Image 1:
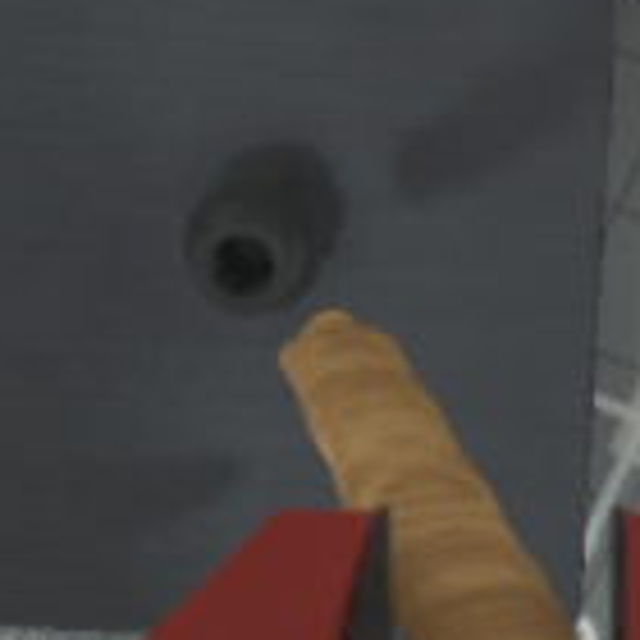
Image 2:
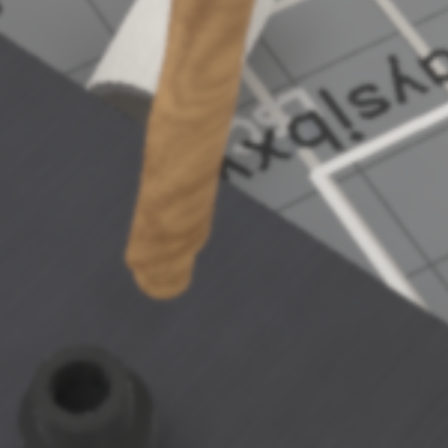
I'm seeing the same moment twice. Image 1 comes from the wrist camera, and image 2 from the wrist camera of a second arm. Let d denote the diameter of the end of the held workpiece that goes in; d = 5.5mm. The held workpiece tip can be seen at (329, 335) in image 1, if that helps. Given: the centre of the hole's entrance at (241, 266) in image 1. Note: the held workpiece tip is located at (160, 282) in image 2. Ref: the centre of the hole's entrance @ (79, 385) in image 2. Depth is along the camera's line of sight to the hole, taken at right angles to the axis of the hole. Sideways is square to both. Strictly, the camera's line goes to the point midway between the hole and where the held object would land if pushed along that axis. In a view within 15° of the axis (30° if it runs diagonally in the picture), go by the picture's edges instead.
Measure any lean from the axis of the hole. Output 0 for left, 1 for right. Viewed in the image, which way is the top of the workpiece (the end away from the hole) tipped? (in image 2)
1

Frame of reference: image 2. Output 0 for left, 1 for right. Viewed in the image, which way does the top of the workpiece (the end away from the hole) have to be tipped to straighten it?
0

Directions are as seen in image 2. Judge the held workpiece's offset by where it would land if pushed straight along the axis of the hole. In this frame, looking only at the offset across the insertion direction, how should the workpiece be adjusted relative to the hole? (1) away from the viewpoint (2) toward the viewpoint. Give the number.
2

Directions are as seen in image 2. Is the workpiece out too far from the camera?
Yes

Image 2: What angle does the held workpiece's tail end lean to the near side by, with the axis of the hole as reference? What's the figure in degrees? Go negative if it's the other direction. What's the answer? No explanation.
-13

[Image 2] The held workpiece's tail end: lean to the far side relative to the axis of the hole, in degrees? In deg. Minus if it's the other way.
13

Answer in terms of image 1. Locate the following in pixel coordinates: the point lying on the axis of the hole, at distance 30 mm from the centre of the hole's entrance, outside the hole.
(171, 377)

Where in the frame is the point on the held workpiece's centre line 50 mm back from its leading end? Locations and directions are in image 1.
(457, 572)

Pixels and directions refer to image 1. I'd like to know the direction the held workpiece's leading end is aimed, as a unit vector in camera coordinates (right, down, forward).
[-0.33, -0.23, 0.91]

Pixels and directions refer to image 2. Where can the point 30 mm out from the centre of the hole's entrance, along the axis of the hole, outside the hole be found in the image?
(45, 222)

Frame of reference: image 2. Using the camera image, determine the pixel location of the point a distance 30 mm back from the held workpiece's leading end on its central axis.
(207, 38)

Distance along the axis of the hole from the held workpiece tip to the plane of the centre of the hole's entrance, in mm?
9.9 mm

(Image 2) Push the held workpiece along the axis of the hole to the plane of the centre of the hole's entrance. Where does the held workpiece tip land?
(166, 333)

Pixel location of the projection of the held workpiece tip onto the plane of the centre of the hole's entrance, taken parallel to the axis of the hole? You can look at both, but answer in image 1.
(344, 301)
